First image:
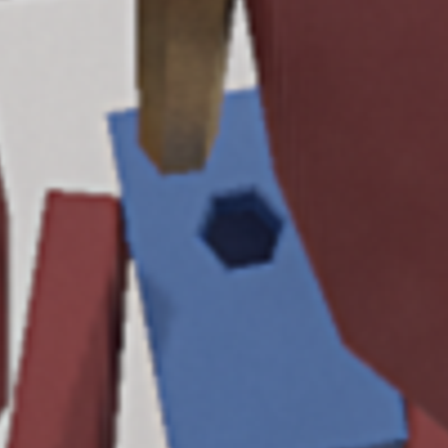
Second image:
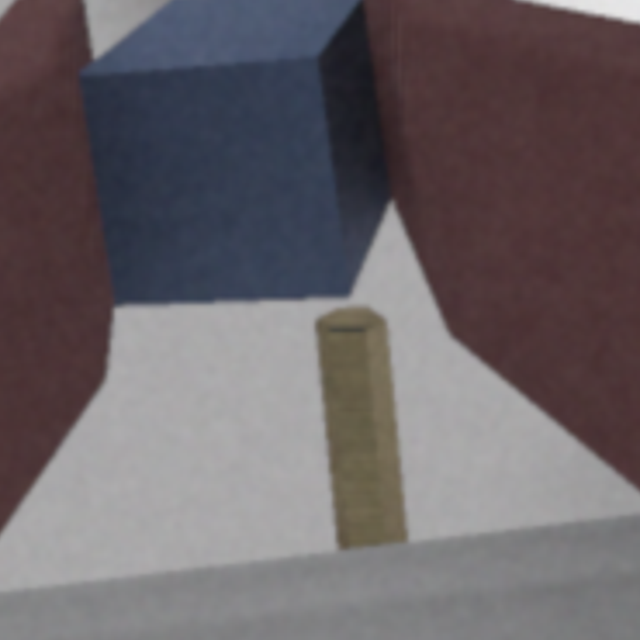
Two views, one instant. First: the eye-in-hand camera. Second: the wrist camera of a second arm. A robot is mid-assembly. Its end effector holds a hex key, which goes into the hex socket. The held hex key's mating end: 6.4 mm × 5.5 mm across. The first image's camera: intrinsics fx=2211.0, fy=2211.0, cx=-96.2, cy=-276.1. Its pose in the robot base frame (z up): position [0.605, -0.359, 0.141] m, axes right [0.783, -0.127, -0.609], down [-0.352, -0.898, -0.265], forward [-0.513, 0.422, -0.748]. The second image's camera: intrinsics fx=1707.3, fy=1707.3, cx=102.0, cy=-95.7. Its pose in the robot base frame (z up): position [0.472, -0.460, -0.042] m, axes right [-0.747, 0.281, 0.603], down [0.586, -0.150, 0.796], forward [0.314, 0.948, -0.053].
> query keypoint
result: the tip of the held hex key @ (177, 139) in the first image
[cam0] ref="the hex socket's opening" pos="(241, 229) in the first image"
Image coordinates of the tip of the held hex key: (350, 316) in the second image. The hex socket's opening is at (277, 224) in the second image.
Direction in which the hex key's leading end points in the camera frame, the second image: [-0.11, -0.99, -0.10]

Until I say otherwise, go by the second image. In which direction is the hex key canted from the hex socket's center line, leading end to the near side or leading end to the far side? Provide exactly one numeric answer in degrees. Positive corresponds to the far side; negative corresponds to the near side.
1

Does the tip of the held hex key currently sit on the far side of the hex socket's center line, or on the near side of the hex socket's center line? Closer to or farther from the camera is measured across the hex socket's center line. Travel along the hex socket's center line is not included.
Far side

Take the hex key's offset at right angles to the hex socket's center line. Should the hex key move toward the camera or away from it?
toward

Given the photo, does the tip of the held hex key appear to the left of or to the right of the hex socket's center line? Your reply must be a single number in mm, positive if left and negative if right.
-5

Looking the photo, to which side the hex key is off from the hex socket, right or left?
Right
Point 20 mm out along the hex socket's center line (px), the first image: (242, 174)
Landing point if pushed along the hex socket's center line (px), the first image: (180, 169)
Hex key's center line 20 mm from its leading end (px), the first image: (181, 75)
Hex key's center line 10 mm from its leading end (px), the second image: (361, 426)
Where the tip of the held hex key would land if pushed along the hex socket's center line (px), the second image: (334, 201)

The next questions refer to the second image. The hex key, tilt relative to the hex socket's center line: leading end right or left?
Right

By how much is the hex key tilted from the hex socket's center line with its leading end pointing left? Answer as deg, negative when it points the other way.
-2
